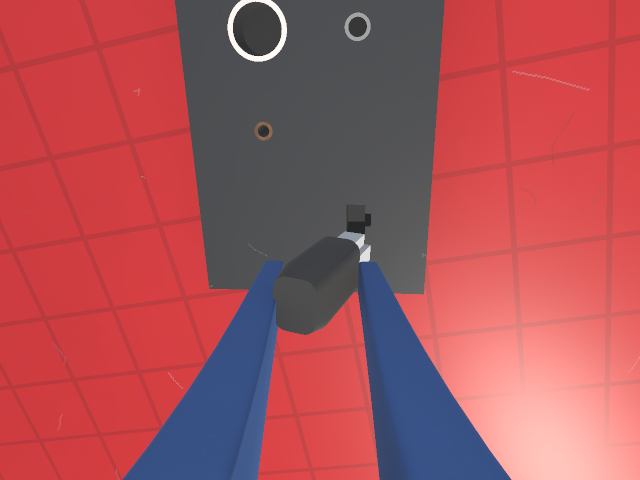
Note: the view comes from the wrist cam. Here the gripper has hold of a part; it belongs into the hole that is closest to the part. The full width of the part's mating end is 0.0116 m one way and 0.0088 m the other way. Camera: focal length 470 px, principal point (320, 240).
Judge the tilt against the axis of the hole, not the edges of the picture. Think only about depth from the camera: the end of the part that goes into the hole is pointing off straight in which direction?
Away from the camera
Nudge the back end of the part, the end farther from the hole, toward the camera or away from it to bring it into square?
Away from it
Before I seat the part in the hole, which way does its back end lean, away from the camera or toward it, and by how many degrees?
Toward the camera, by 4 degrees.
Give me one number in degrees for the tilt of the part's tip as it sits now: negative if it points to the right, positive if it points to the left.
-17°
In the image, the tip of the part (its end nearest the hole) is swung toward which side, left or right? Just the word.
right
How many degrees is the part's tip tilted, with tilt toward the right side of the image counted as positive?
17°
